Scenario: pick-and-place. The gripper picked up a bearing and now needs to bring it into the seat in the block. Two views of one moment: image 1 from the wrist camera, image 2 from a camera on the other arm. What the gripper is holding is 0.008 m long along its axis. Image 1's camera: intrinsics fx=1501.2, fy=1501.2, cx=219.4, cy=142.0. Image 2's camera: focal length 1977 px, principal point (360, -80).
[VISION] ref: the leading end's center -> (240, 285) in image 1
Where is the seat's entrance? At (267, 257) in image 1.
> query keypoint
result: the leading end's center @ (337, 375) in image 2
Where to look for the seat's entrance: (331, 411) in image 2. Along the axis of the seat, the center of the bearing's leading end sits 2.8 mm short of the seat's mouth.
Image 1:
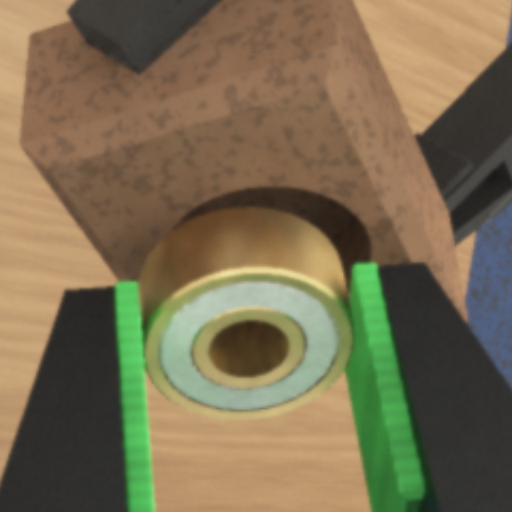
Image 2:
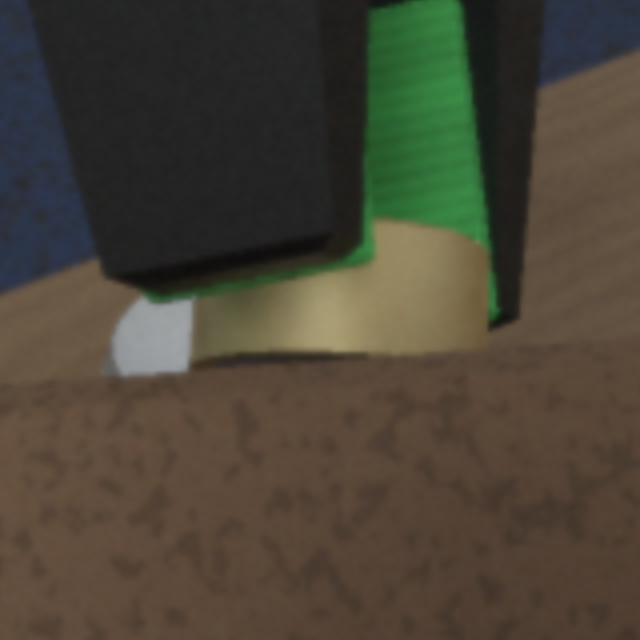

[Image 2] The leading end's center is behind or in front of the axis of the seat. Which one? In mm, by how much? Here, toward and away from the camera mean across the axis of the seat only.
Behind, 2 mm
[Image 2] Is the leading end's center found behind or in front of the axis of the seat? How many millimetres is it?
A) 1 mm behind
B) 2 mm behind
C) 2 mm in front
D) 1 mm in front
B
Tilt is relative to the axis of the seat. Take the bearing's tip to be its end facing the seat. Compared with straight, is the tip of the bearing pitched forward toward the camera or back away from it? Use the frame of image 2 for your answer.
The tip is pitched back away from the camera.
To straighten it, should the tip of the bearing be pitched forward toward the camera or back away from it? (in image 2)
The tip should be pitched forward toward the camera.
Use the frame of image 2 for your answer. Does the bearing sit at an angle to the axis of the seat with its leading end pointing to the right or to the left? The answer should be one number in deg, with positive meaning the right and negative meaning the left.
-6
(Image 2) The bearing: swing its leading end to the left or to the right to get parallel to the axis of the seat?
Right
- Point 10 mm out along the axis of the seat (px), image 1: (273, 347)
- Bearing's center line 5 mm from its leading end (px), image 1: (245, 325)
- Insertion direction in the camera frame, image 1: [-0.03, -0.71, 0.70]
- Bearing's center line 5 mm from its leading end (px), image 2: (341, 292)
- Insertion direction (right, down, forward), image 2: [0.07, 0.89, -0.46]
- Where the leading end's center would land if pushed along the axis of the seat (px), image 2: (340, 420)
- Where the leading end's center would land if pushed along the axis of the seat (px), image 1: (239, 261)
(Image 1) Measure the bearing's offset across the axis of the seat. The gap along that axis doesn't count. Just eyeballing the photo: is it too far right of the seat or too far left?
It's too far left.
